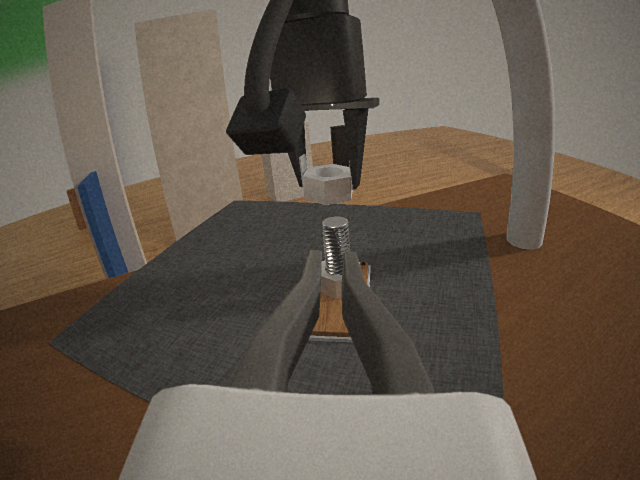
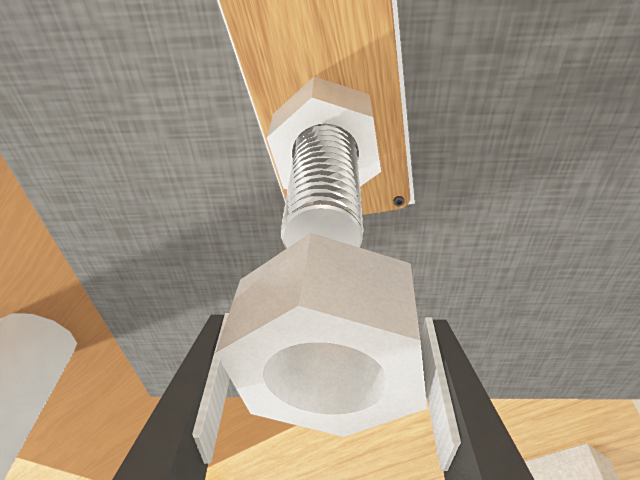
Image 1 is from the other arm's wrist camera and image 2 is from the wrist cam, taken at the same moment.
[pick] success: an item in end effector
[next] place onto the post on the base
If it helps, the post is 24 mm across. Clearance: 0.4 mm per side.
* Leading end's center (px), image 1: (329, 194)
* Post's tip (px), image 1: (335, 221)
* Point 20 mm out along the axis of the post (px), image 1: (333, 200)
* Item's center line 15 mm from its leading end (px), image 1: (328, 178)
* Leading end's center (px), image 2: (331, 305)
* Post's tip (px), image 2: (322, 238)
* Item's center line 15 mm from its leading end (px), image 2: (326, 358)
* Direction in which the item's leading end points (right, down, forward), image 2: [0.09, -0.62, 0.78]
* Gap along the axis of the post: 25 mm
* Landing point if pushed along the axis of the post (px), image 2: (332, 236)
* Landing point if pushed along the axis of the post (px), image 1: (331, 221)

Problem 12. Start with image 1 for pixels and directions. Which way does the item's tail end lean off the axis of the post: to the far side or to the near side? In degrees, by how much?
3° to the near side

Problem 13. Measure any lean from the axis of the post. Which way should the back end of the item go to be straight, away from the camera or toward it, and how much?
Away from the camera, 3 degrees.

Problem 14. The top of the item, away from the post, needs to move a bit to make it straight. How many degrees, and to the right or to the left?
2° to the left

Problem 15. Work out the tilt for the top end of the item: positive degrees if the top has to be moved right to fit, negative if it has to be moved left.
-2°

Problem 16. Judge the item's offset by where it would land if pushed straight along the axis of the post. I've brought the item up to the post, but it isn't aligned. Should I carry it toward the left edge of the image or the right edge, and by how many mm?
The right edge, 3 mm

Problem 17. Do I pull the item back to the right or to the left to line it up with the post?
right

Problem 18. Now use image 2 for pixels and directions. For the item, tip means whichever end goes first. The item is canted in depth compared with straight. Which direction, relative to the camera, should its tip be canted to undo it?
Toward the camera

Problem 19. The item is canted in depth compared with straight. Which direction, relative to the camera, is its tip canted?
Away from the camera
